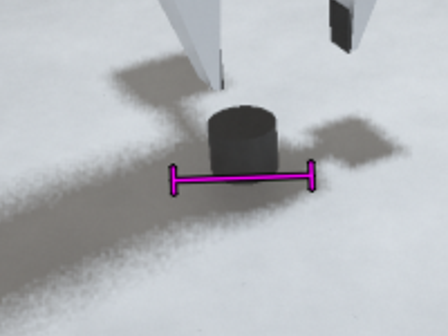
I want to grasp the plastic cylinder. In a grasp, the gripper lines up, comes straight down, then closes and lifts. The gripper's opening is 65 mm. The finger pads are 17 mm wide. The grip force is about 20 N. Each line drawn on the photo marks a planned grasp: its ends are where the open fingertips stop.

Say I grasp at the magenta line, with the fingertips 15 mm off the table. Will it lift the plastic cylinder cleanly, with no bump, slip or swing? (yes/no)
no
